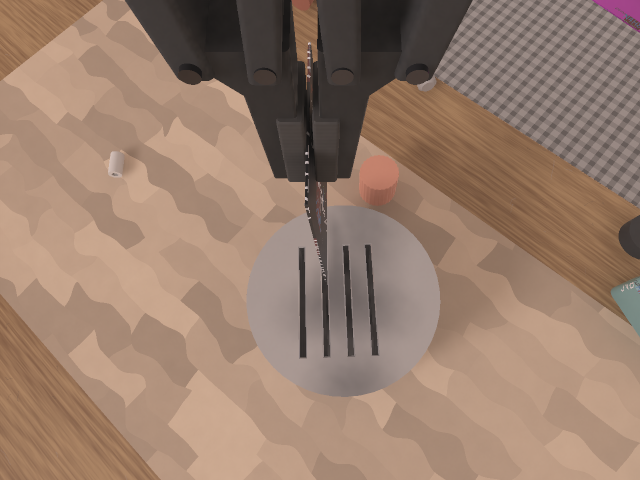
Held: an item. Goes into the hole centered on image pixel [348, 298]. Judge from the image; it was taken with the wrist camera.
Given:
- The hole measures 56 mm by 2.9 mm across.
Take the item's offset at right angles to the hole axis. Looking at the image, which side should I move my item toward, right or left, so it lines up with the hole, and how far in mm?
Right, 6.6 mm
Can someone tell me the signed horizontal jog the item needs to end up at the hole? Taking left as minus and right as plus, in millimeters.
+6.6 mm
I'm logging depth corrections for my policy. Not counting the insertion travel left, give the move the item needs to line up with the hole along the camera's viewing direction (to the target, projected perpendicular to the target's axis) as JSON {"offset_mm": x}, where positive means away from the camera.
{"offset_mm": -31.2}
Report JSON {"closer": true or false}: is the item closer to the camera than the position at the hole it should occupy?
{"closer": false}
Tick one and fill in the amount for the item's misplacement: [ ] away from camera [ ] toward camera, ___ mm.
Away from camera, 31.2 mm
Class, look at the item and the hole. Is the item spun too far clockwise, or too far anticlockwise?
clockwise
